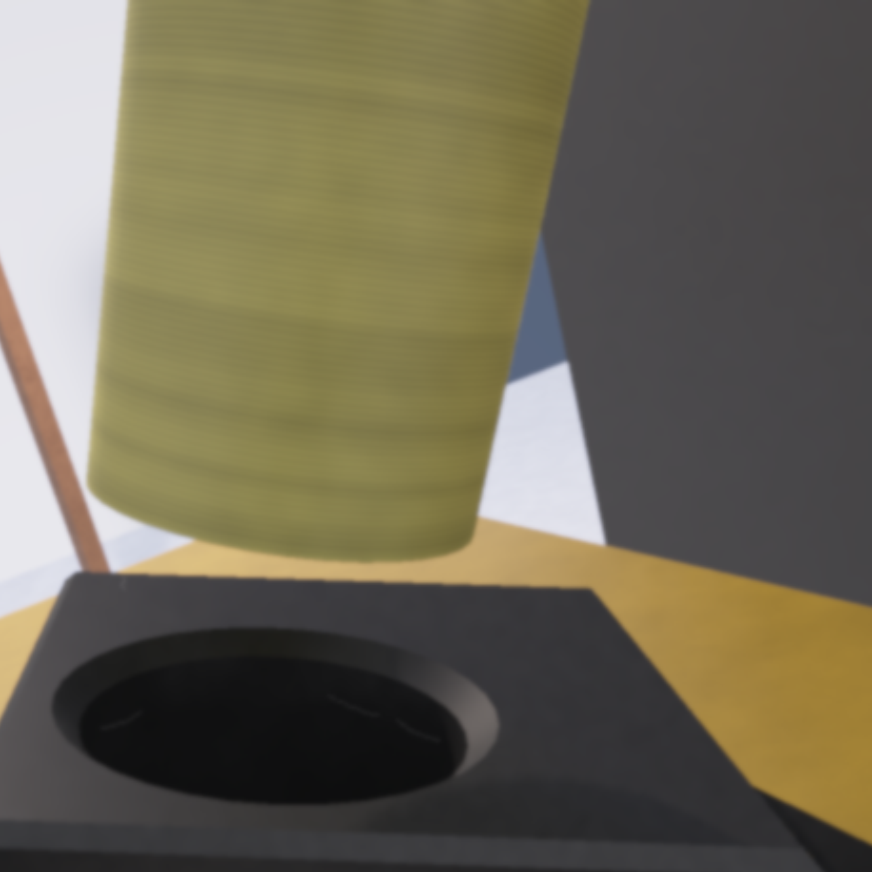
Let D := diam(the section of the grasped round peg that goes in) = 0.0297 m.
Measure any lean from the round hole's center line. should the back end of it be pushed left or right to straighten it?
left
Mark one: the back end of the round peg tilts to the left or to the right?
right
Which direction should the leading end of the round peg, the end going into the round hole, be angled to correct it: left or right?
right
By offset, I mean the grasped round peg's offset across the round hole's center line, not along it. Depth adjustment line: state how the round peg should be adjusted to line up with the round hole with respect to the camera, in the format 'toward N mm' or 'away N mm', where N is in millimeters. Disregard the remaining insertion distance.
toward 5.3 mm
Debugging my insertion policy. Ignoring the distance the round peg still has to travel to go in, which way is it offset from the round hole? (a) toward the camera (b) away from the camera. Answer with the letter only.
b
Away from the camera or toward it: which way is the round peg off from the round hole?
away
